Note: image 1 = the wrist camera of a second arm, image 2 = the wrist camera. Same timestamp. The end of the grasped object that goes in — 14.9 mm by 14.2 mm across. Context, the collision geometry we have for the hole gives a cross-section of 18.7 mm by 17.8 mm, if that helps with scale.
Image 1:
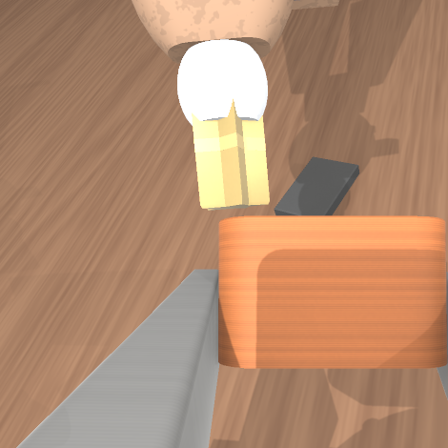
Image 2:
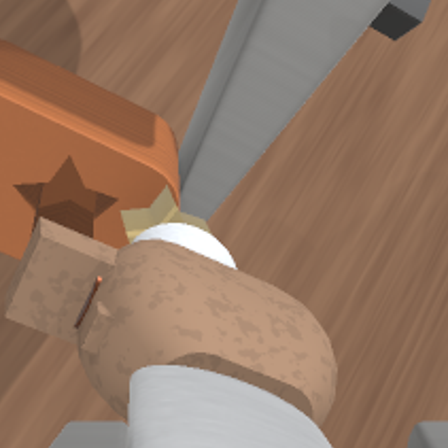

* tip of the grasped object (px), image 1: [233, 207]
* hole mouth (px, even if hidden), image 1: [306, 225]
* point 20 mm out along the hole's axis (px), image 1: [306, 137]
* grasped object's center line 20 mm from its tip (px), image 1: [224, 111]
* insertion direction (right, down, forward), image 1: [0.00, 1.00, -0.03]
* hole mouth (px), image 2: [64, 208]
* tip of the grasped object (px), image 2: [160, 227]
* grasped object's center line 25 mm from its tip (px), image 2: [180, 281]
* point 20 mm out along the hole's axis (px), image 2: [54, 256]
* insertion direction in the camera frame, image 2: [-0.02, -0.56, 0.83]
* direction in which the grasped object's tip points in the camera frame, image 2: [-0.15, -0.49, 0.86]
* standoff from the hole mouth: 3.1 mm
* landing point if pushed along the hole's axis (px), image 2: [160, 220]
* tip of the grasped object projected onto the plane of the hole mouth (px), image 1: [233, 221]

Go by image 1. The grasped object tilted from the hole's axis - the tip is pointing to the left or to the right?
right

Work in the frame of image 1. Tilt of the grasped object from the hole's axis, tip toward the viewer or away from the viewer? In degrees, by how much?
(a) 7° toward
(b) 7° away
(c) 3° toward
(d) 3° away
b

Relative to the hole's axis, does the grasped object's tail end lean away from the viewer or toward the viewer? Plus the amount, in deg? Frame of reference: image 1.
7° toward

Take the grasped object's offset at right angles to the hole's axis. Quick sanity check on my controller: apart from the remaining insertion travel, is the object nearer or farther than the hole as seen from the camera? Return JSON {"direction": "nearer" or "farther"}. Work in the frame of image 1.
{"direction": "nearer"}

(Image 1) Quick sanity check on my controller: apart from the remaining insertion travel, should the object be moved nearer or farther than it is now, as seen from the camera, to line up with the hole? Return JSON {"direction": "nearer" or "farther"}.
{"direction": "farther"}

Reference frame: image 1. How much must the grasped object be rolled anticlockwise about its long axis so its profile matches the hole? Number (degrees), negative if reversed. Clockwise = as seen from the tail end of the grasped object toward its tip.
1

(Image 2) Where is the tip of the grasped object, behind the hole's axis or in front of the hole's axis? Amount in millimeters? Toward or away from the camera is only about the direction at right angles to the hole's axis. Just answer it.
0.1 mm behind

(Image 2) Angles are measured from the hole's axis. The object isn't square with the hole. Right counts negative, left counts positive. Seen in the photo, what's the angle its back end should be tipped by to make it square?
7°

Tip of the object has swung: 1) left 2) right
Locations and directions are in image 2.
1
